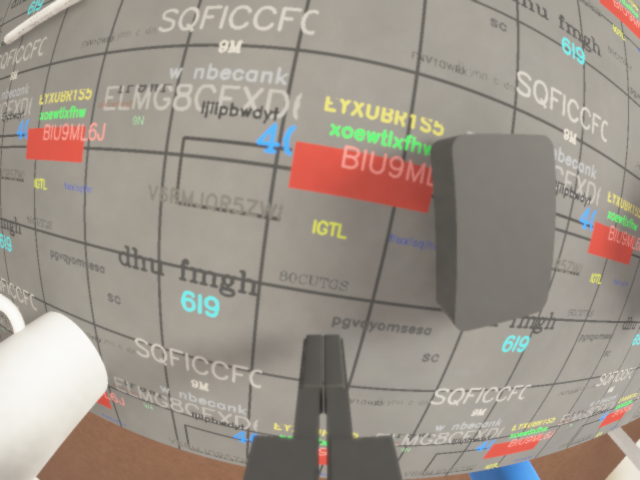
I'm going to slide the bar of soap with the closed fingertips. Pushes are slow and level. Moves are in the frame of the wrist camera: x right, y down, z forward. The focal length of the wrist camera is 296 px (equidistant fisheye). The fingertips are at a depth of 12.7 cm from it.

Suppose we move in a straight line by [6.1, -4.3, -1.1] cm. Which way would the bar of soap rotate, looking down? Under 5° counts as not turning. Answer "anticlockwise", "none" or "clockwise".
none
